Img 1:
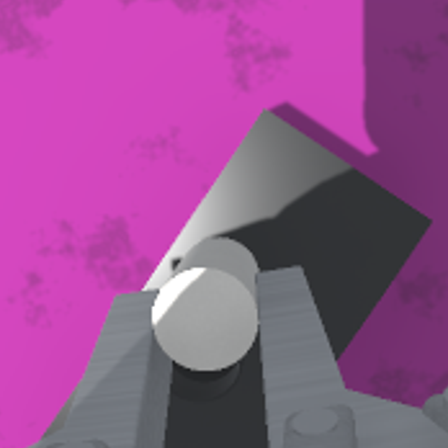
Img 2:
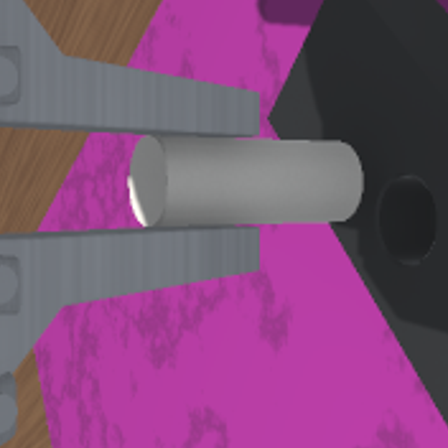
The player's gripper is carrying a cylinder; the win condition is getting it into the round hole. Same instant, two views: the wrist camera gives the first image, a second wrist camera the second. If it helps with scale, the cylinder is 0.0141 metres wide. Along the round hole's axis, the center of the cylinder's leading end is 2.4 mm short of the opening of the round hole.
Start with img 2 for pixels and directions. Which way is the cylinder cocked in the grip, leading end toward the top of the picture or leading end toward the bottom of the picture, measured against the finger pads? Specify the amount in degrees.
0°
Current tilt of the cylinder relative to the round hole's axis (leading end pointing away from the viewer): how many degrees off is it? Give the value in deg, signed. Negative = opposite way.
0
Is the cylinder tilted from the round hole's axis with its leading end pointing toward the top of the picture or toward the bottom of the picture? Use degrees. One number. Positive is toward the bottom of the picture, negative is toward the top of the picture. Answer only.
0
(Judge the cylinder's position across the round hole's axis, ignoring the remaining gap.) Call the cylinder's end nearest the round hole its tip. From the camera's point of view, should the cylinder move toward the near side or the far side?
Toward the near side.
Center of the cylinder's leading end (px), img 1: (218, 277)
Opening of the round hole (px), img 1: (199, 361)
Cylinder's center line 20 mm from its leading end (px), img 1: (212, 298)
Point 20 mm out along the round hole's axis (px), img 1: (190, 393)
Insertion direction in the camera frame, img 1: [0.06, 0.03, 1.00]
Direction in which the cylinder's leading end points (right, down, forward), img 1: [0.06, 0.03, 1.00]
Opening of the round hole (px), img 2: (404, 219)
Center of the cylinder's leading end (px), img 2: (338, 181)
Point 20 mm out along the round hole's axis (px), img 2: (303, 222)
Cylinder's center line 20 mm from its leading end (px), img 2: (239, 181)
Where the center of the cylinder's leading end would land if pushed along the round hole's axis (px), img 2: (349, 181)
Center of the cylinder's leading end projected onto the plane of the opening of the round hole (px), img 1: (219, 275)
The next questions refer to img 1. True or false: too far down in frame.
False
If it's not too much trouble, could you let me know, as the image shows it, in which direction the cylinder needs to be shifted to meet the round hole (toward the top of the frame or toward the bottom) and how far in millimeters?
Toward the bottom of the frame, 15.9 mm
